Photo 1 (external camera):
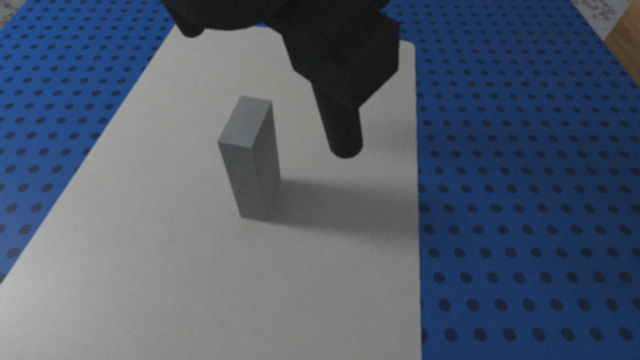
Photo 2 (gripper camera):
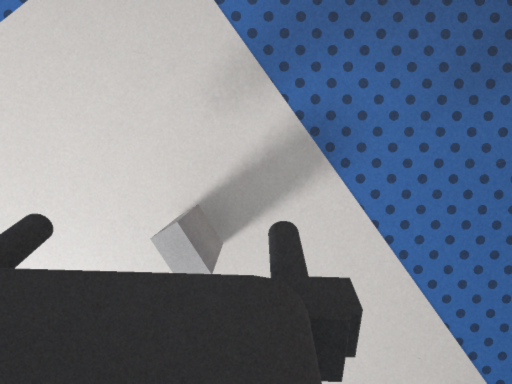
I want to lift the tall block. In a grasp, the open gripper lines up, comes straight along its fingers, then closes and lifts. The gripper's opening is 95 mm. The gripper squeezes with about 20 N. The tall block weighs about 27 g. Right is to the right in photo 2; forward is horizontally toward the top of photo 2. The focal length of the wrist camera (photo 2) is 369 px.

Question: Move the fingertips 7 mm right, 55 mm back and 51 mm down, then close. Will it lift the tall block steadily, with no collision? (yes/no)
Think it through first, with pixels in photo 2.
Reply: Open fingertips: (118, 300) and (277, 304)
Their height above the table: 24 mm
Way in: clear.
Between the pads: nothing. They close 17 mm to the side of it.
Answer: no

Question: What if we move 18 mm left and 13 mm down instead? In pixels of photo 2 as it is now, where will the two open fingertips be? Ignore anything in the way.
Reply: (33, 220) and (230, 226)

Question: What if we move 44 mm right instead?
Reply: (152, 226) and (365, 232)

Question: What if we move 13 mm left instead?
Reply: (26, 226) and (240, 232)

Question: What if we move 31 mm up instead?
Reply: (8, 242) and (271, 250)

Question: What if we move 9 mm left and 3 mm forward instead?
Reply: (33, 218) and (247, 224)

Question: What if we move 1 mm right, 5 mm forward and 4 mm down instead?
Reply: (61, 213) and (269, 219)
